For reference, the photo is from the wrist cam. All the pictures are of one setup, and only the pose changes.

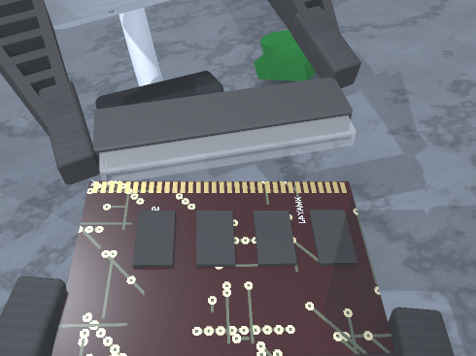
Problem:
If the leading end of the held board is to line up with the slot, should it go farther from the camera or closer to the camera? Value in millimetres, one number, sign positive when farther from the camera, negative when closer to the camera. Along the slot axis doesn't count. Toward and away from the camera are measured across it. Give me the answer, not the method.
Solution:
2.1
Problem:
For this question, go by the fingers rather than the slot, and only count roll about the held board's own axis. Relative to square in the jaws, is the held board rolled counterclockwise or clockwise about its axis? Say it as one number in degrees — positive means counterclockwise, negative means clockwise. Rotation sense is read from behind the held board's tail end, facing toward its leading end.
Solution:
-1
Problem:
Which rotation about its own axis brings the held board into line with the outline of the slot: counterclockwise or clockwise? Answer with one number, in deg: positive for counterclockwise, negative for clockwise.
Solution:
4
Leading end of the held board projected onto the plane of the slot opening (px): (215, 157)
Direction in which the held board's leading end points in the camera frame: [-0.05, -0.62, 0.78]

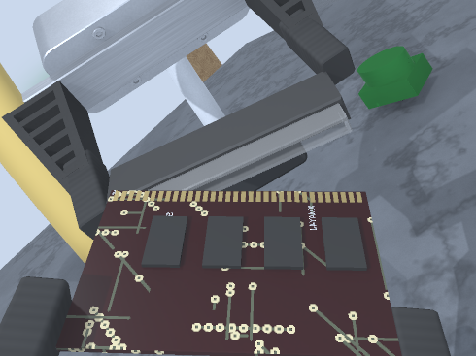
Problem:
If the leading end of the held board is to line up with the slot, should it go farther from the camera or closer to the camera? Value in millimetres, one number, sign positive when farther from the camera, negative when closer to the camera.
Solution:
0.2
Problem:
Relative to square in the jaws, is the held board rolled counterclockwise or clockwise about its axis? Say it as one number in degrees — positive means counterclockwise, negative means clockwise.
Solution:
6
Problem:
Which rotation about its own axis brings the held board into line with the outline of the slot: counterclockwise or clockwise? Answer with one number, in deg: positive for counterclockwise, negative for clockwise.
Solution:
22
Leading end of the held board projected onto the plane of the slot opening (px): (233, 176)
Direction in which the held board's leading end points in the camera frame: [0.05, -0.52, 0.85]

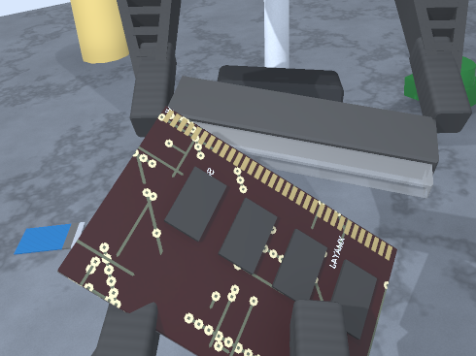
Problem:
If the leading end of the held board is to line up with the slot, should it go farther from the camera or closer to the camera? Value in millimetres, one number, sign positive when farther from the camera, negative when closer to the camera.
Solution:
5.4
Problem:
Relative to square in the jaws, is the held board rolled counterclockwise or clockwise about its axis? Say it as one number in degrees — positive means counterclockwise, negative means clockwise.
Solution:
-19
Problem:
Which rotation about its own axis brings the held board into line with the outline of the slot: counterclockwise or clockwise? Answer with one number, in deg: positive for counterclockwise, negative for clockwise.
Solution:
24
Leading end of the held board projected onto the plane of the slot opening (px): (287, 151)
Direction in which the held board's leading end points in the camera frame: [0.42, -0.71, 0.57]

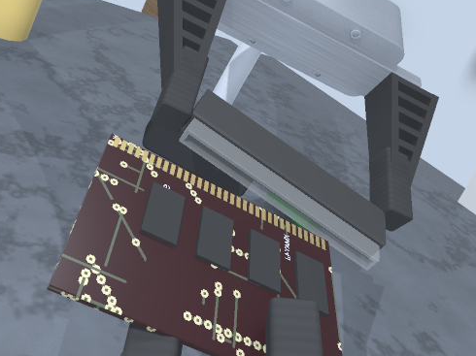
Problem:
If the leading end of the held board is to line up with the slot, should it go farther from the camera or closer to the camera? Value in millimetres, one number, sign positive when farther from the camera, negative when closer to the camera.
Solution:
13.0
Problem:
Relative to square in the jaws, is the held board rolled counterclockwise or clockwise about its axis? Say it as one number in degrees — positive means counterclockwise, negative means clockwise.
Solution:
-29
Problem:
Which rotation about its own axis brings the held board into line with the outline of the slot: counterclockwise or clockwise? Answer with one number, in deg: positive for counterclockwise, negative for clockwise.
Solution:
1
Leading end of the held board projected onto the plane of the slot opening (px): (241, 151)
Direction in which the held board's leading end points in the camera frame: [0.05, -0.52, 0.85]
